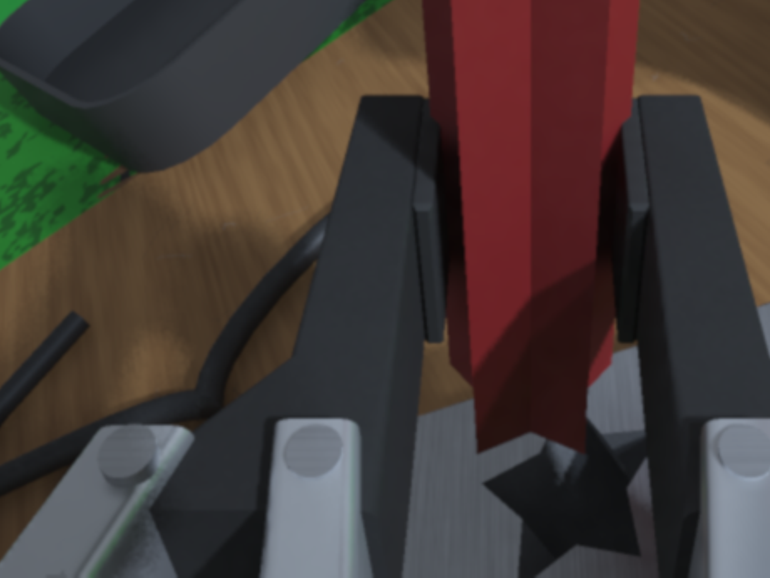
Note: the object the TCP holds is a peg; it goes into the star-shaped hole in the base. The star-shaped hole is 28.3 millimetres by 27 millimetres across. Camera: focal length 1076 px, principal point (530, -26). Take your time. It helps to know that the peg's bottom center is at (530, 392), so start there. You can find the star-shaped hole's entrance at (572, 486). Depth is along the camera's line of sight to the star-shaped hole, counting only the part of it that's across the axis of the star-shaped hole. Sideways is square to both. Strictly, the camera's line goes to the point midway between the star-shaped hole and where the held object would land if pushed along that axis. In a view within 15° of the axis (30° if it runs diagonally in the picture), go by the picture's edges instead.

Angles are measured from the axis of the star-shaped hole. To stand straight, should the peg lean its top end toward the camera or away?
away
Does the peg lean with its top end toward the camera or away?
toward
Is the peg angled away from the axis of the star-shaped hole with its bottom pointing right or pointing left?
left
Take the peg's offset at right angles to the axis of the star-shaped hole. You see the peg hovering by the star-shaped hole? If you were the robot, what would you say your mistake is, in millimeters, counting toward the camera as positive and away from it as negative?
-6.2 mm
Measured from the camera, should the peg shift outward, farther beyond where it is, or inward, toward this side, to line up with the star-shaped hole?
Inward
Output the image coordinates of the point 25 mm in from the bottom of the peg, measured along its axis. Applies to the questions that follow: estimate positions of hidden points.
(530, 277)
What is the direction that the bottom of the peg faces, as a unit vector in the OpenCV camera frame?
[0.00, 0.80, 0.60]
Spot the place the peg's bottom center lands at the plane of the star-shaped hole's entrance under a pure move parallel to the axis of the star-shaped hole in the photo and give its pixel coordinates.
(567, 442)
